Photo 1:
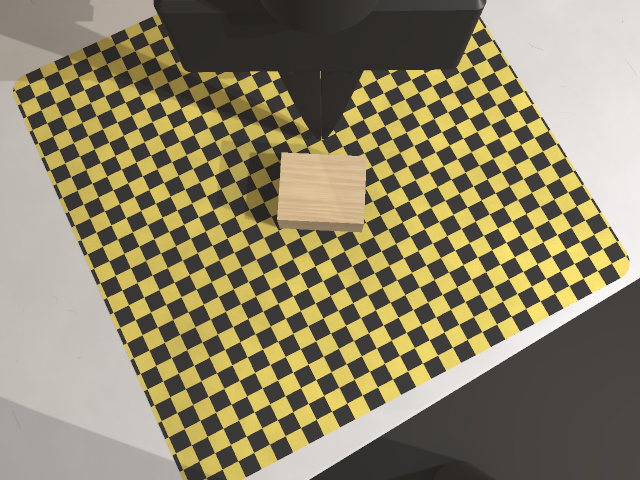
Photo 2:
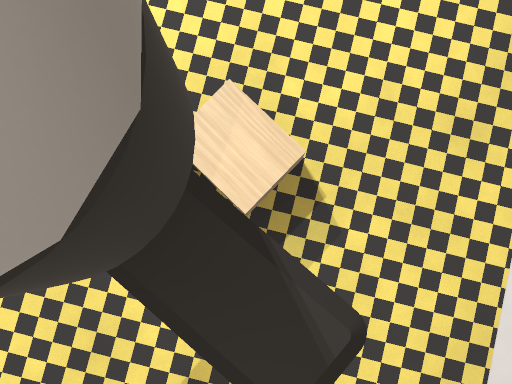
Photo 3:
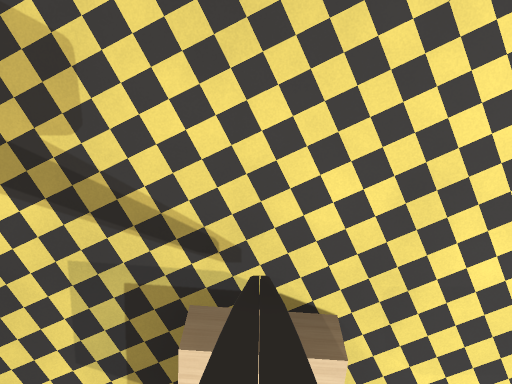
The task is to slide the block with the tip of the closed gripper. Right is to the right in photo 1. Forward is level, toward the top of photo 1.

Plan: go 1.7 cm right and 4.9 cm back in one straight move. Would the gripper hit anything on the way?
Yes.
